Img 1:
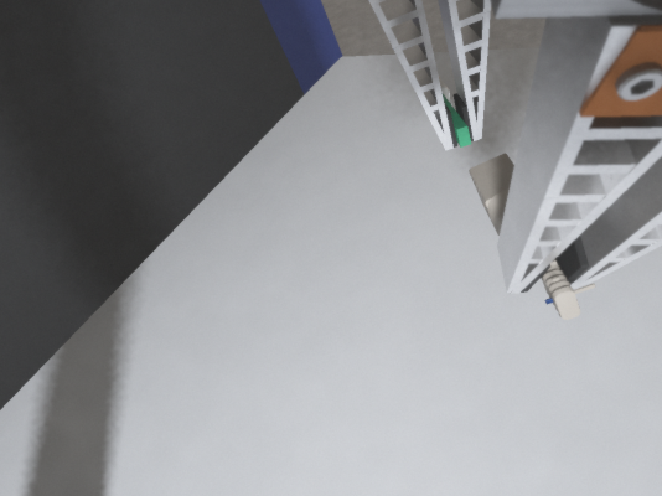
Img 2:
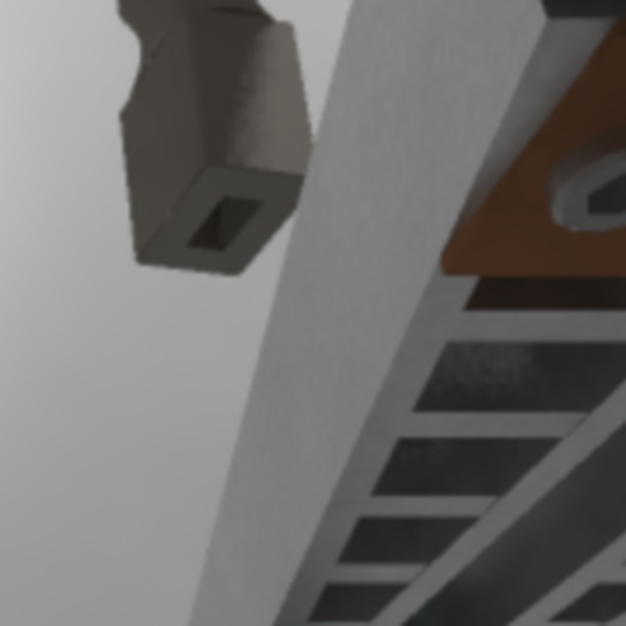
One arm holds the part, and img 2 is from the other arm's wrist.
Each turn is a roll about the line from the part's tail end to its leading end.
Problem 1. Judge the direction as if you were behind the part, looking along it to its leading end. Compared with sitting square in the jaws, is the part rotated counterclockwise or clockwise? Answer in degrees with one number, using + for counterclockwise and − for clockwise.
28
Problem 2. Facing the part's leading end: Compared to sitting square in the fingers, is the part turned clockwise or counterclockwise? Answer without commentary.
Clockwise
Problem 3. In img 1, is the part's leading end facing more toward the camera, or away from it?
Away
